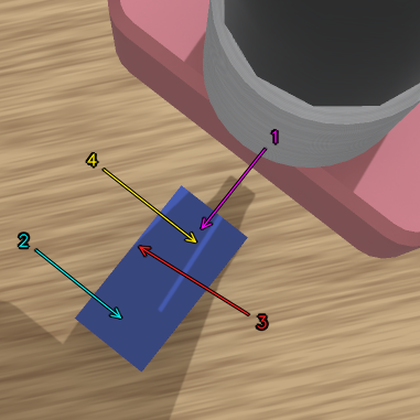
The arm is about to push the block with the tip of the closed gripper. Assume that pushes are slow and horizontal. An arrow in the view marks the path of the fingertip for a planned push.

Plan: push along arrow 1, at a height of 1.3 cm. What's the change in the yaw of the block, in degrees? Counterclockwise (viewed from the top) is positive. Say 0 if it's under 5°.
0

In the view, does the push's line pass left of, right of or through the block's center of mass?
Through it

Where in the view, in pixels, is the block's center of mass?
(161, 279)
